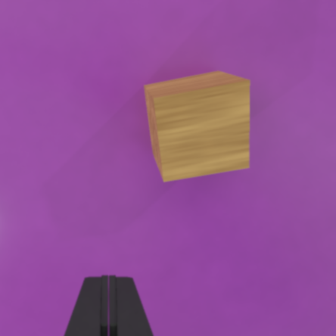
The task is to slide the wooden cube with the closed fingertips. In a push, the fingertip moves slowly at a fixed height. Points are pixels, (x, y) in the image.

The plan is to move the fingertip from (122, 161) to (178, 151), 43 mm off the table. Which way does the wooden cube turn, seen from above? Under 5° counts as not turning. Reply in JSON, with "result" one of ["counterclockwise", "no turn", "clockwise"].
{"result": "counterclockwise"}
